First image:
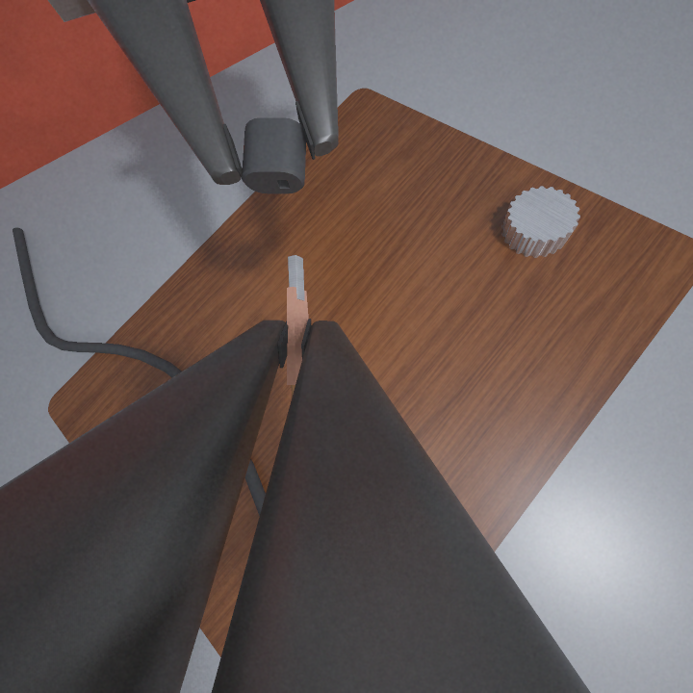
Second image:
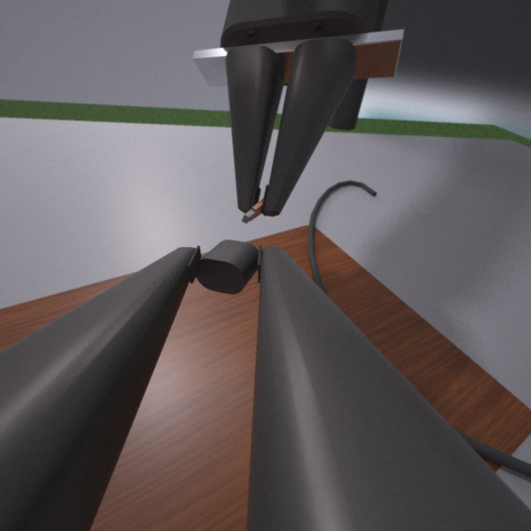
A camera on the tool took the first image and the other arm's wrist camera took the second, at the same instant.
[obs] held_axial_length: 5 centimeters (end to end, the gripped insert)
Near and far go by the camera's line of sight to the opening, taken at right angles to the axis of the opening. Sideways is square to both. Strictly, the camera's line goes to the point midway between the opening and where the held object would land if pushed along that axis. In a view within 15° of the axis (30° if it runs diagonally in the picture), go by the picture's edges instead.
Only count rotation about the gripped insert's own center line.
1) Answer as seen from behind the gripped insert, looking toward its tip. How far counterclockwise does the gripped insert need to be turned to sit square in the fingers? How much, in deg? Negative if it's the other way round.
-25
